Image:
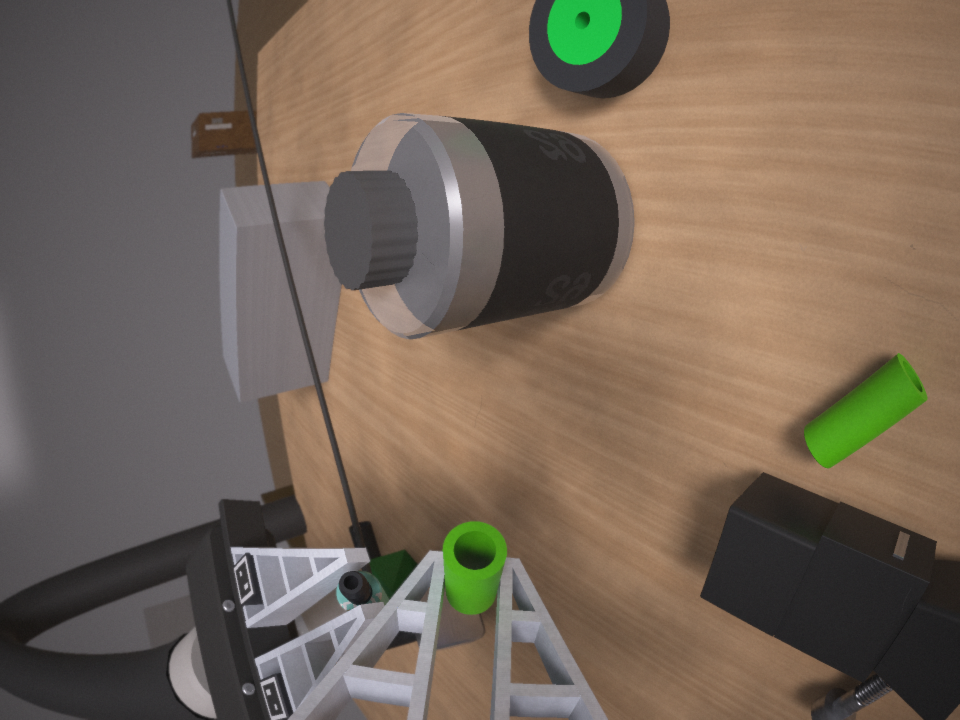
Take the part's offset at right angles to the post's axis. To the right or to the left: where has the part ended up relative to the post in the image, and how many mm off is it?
To the right, 31.8 mm

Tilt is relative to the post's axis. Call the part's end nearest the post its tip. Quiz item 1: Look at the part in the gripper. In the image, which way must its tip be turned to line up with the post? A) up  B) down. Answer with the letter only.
A

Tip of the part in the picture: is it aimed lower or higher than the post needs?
lower

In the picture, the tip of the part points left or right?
right

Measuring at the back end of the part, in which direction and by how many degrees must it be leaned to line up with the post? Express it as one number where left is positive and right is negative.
-2°

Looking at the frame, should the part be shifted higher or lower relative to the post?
Higher

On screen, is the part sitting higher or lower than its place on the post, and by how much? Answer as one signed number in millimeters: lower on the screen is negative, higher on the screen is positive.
-1.6 mm

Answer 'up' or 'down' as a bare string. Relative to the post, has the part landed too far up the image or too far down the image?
down
